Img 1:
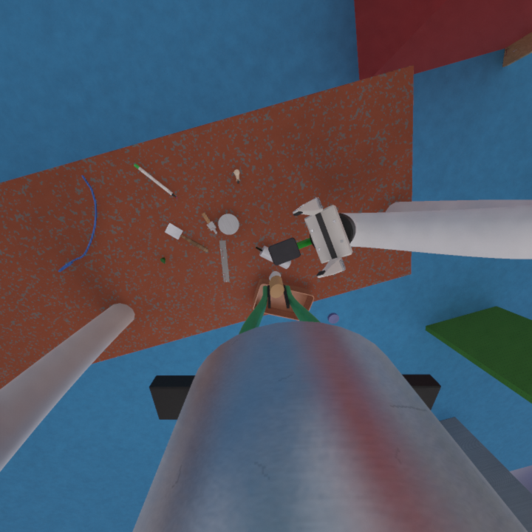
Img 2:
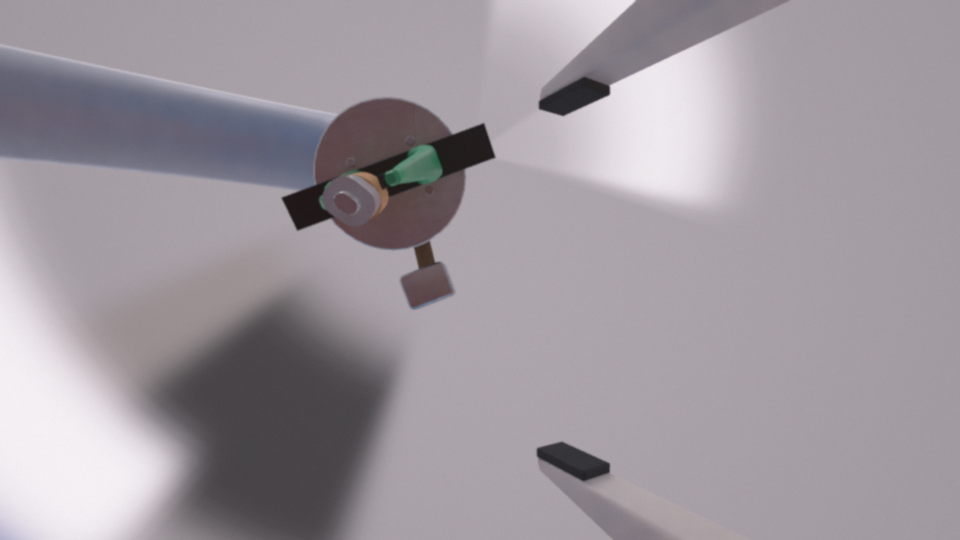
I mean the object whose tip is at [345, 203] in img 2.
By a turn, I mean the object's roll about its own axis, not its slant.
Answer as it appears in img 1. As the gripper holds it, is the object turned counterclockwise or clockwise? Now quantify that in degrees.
Clockwise, 31°
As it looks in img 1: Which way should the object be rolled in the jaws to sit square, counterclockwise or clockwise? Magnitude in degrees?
Counterclockwise, 31°
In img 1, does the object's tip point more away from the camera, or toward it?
Away
